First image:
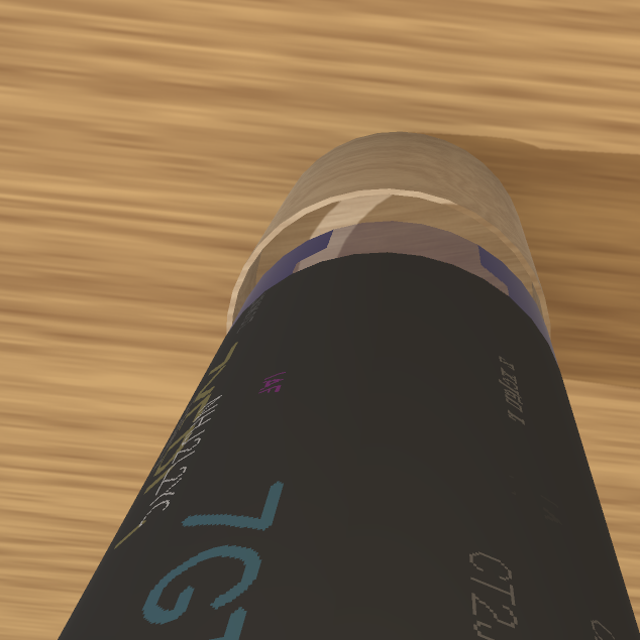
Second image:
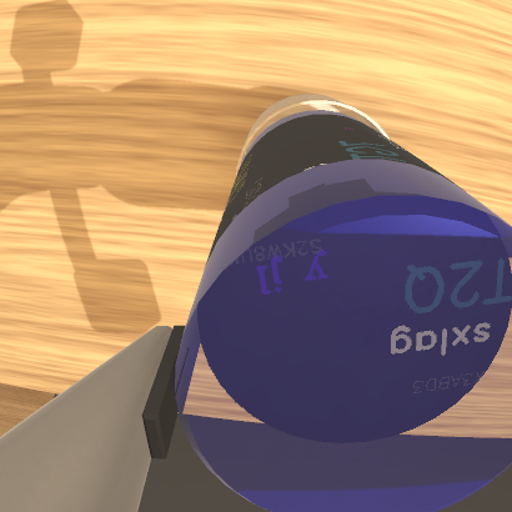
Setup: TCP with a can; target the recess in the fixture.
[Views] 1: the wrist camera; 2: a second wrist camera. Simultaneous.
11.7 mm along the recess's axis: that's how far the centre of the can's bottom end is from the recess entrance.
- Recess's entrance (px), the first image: [388, 345]
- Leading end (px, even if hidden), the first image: [391, 369]
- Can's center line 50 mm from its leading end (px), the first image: [375, 528]
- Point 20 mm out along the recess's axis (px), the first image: [382, 390]
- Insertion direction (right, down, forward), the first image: [0.01, -0.34, 0.94]
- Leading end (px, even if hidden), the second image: [318, 190]
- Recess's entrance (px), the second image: [319, 183]
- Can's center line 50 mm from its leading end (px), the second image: [332, 231]
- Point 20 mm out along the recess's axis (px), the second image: [324, 195]
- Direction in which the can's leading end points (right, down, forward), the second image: [0.04, -0.46, 0.89]
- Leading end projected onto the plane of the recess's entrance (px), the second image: [316, 184]
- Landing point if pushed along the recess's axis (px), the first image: [394, 344]

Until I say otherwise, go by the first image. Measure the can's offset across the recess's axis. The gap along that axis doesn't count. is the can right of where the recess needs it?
yes

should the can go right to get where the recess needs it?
no

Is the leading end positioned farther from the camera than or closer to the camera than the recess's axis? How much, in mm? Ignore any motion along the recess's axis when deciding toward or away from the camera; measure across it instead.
Closer, 0.3 mm

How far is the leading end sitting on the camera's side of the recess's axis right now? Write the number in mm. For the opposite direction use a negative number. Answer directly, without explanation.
0.3

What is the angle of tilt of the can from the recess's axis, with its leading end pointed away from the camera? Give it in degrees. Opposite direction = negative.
0
